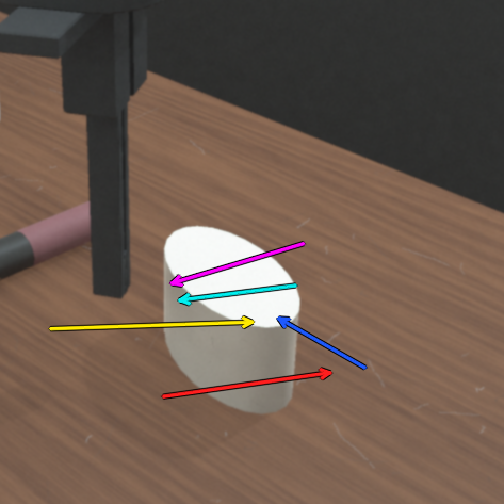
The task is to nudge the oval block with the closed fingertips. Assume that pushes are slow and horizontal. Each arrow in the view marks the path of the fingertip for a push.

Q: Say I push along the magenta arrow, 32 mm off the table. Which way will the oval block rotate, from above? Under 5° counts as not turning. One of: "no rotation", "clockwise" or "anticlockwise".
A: anticlockwise
